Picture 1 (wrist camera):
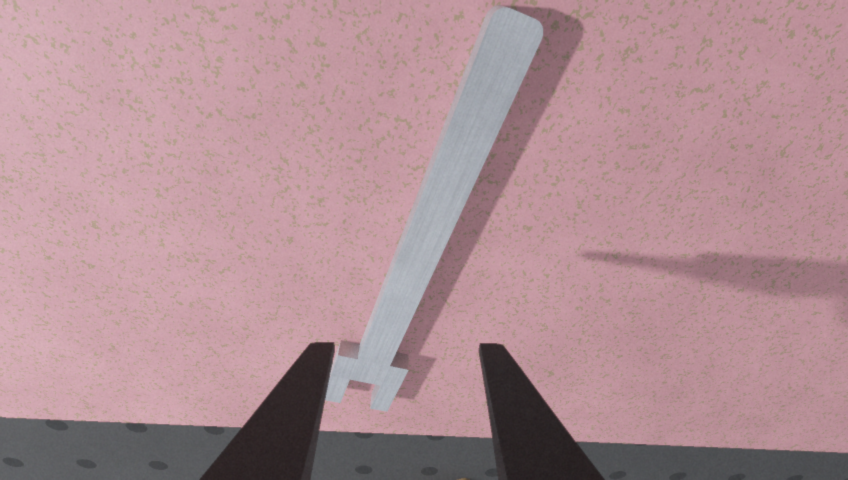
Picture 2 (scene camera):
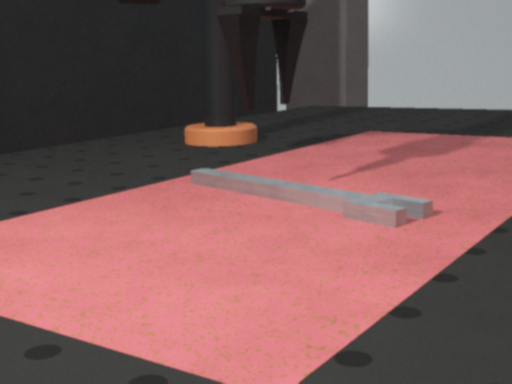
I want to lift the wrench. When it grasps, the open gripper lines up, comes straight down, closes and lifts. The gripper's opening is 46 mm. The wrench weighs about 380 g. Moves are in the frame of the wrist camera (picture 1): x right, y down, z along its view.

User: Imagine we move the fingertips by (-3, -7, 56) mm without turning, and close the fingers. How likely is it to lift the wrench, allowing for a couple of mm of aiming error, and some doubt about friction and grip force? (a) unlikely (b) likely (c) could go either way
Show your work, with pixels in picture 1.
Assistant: Open fingertips: (354, 297) and (454, 298)
Their height above the table: 18 mm
Way in: clear.
Between the pads: nothing. They close 7 mm short of it.
Answer: a

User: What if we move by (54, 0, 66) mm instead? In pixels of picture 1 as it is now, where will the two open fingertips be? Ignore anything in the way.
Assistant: (477, 308) and (570, 309)

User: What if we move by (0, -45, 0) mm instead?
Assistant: (333, 202) and (478, 205)

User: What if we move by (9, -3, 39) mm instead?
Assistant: (376, 312) and (486, 313)

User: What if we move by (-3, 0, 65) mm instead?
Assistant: (360, 309) and (455, 310)

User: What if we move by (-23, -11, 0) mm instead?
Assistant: (262, 312) and (407, 313)

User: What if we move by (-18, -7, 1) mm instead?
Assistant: (279, 321) and (423, 322)
